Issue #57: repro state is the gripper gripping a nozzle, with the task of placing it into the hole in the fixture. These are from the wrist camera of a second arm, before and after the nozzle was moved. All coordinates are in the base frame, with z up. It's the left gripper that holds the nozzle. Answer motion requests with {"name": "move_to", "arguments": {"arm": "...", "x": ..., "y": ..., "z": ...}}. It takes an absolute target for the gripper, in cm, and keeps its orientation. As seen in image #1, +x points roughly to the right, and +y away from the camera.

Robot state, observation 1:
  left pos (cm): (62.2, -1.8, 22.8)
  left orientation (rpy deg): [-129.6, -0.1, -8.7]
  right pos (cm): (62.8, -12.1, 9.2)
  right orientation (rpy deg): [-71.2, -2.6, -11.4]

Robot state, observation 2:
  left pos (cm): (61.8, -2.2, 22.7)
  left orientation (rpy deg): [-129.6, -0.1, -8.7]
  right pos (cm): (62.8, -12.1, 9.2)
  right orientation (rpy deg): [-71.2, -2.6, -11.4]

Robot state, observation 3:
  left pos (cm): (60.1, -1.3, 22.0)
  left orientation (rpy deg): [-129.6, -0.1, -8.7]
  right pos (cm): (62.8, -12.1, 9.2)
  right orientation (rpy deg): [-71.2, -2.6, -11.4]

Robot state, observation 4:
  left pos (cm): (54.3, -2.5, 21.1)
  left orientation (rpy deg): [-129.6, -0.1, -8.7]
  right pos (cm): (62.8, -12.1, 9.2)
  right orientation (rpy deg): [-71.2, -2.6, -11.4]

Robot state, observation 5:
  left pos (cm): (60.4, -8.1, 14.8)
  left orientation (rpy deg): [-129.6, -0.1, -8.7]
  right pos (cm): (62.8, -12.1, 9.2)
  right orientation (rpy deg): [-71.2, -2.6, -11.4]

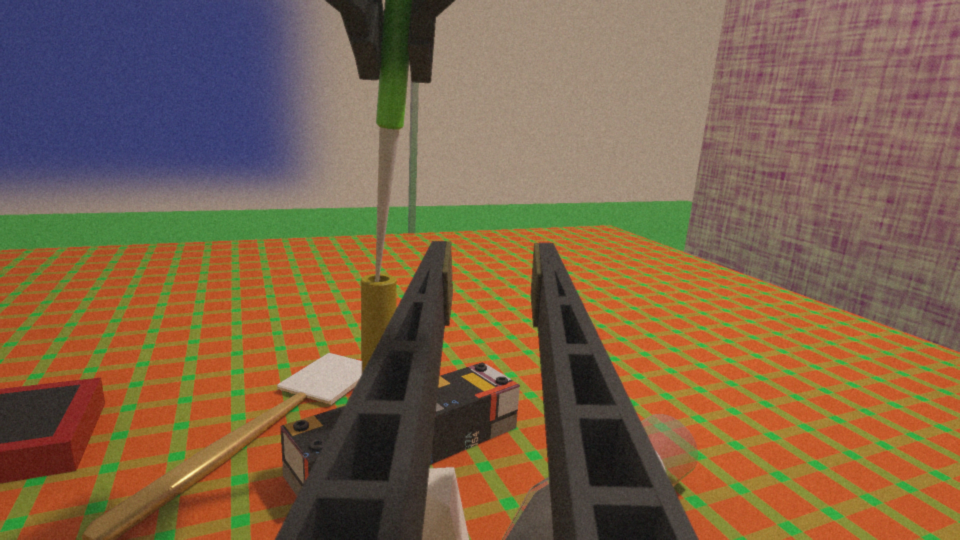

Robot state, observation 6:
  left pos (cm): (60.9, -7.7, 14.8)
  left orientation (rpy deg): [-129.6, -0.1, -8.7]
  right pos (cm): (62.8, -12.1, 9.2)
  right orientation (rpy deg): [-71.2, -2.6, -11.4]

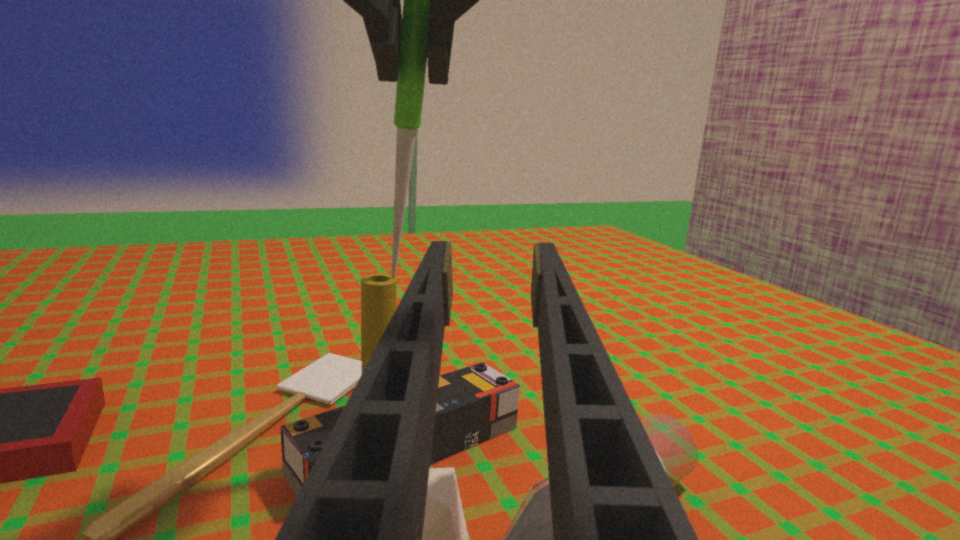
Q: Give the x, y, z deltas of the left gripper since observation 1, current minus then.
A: (-1.3, -5.9, -8.0)
